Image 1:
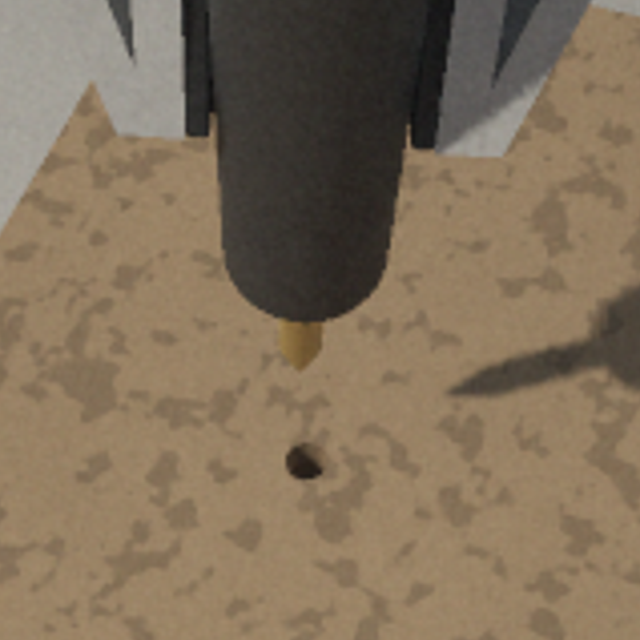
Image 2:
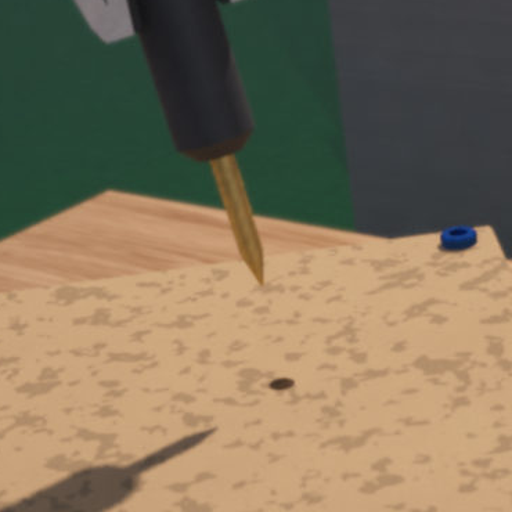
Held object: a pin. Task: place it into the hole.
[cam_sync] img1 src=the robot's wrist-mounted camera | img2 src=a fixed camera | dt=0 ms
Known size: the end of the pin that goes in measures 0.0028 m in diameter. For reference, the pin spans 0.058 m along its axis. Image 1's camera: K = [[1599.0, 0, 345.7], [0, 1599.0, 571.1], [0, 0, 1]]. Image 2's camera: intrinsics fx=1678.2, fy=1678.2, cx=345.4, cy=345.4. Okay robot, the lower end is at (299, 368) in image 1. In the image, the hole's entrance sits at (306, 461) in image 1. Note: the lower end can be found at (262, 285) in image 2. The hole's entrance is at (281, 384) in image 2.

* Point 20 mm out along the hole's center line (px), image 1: (284, 304)
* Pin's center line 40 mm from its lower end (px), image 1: (316, 23)
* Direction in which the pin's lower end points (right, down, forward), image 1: [-0.05, 0.26, 0.96]
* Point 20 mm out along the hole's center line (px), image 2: (259, 231)
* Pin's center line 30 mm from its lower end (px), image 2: (184, 40)
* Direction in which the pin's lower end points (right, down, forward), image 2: [0.28, 0.92, 0.27]
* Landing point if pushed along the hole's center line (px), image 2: (276, 383)
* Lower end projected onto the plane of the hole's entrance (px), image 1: (312, 466)
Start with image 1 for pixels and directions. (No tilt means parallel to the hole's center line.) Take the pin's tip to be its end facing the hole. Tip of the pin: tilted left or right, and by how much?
Left by 4°
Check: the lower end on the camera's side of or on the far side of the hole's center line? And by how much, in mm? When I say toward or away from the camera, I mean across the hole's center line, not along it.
Camera's side, 0.5 mm
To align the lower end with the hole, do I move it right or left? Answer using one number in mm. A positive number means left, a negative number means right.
+0.4
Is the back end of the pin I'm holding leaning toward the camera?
Yes.
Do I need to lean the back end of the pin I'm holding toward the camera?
No.
